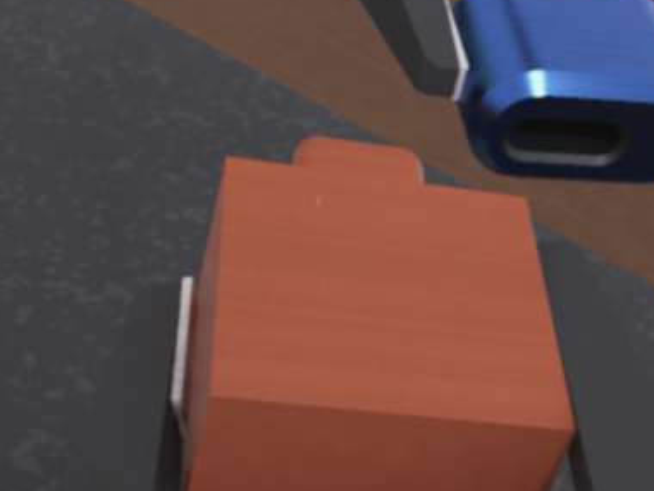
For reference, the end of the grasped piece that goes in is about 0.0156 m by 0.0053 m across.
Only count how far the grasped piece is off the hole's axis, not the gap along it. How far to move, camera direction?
15 mm away from the camera.

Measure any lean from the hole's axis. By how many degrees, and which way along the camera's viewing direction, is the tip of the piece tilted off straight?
3° away from the camera

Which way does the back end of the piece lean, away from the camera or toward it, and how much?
Toward the camera, 3 degrees.

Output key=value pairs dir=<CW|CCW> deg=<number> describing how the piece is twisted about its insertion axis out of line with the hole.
dir=CW deg=2

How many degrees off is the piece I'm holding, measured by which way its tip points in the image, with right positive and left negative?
4°

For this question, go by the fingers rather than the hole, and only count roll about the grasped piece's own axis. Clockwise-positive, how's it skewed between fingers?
+17°

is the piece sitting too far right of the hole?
no
